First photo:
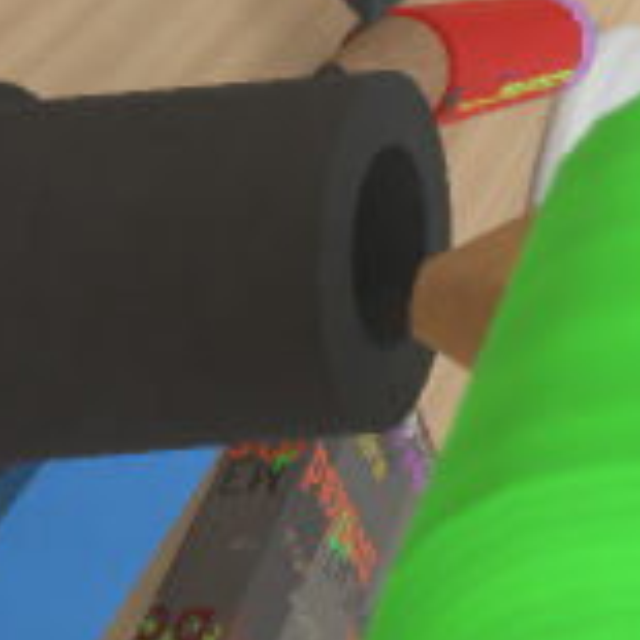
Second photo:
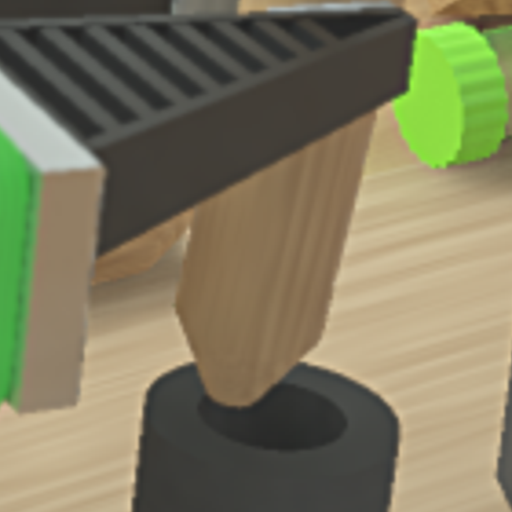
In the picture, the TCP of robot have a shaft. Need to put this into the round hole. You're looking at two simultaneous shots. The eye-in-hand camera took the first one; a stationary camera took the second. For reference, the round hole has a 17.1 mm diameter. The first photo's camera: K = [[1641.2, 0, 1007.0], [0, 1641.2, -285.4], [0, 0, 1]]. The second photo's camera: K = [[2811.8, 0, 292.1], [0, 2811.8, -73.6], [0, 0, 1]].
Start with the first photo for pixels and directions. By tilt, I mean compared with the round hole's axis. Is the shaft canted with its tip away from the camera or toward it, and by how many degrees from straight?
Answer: Tip toward the camera, 5°
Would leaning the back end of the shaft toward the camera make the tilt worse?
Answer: No
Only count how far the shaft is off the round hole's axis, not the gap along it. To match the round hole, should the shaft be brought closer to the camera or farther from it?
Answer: Farther
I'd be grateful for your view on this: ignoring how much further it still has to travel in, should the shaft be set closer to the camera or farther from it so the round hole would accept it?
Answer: farther
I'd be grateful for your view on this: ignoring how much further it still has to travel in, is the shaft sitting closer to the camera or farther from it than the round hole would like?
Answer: closer
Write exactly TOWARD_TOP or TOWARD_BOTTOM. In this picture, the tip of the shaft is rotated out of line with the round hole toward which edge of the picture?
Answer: TOWARD_TOP
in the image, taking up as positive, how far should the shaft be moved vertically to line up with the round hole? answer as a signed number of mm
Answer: +4.5 mm
